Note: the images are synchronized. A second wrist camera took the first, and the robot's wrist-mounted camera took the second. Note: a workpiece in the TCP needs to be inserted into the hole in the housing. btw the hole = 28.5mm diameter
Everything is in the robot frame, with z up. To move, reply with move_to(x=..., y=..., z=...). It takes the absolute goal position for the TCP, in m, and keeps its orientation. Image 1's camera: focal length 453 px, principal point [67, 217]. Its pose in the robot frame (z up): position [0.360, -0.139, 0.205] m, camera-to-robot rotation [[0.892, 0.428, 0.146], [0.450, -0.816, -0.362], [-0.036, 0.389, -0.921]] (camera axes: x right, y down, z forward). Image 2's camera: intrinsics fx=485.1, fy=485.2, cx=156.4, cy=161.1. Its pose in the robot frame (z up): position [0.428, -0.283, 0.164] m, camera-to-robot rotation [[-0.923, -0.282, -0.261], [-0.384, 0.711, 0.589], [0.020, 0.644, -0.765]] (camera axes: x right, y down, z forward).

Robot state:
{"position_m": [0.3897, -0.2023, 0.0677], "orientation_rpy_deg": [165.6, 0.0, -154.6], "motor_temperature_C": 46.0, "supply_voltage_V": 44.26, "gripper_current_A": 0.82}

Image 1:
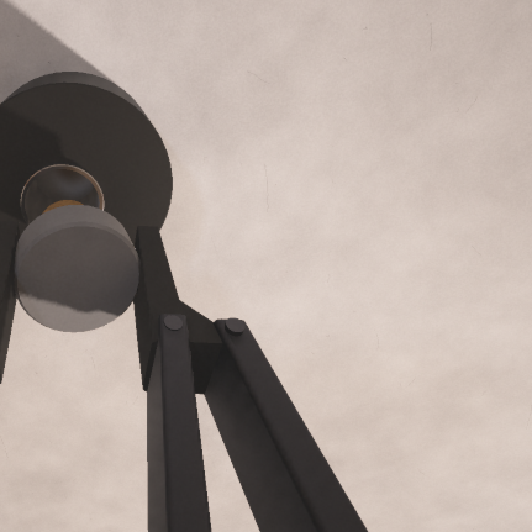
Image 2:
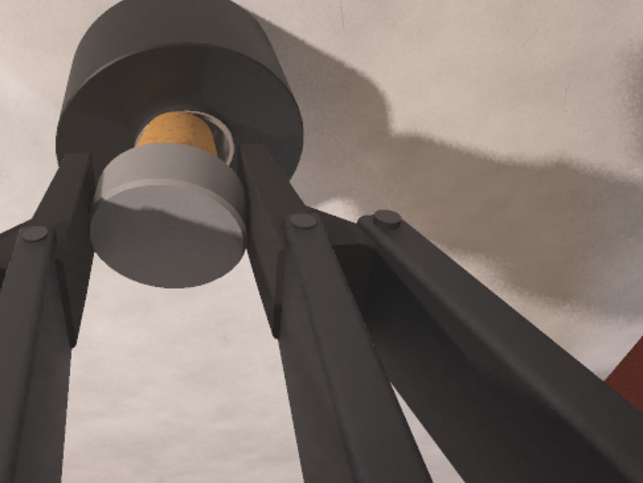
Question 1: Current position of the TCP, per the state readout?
[0.3897, -0.2023, 0.0677]
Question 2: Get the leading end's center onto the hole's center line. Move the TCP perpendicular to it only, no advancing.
move_to(x=0.3848, y=-0.1966, z=0.0677)
